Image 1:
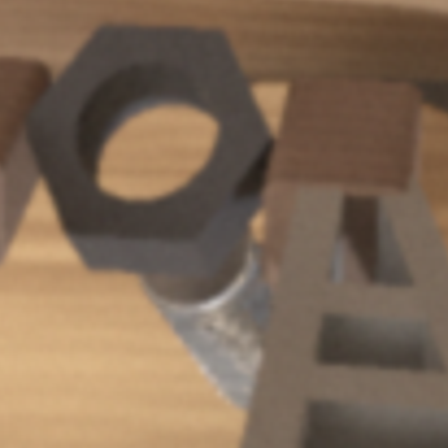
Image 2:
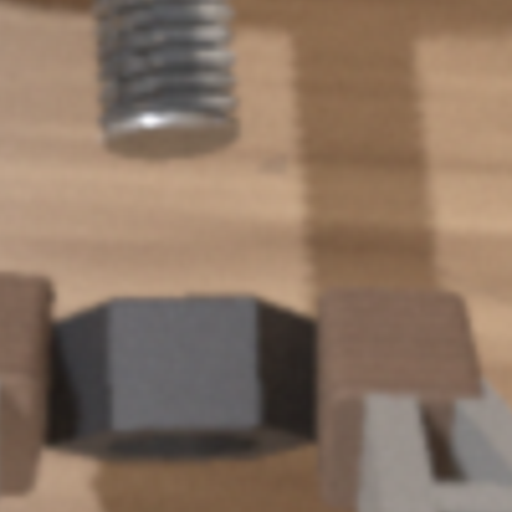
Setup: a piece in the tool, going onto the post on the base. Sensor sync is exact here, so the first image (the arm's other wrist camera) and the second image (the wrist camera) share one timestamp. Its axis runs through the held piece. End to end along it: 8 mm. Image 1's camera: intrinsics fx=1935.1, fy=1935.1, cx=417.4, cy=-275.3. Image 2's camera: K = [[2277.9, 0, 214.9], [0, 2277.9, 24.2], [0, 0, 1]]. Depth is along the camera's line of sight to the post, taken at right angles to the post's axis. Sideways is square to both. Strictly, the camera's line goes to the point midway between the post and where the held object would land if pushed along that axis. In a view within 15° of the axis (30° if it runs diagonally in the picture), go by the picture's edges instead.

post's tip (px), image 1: (193, 250)
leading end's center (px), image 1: (166, 170)
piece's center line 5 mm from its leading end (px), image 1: (154, 146)
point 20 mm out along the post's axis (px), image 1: (136, 160)
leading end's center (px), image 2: (181, 319)
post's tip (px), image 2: (170, 142)
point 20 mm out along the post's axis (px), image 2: (190, 437)
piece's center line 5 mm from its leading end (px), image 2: (183, 393)
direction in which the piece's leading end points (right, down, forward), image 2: [-0.03, -0.95, 0.32]
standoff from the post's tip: 0.0117 m
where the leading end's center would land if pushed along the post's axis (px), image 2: (170, 151)
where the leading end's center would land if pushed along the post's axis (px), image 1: (197, 221)
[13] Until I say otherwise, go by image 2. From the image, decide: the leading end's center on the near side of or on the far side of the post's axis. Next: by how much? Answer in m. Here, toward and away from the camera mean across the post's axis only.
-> 0.0023 m to the far side
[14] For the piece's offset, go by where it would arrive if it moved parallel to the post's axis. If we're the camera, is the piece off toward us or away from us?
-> away from us
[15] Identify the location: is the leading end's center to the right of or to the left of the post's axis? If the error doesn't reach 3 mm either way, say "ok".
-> ok
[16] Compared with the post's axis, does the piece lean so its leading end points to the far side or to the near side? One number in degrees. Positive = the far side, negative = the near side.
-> 0
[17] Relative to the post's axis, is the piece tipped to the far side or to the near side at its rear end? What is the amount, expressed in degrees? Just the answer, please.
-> 0°
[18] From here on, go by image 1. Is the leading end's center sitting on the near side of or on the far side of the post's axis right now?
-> far side
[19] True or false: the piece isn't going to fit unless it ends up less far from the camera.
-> True
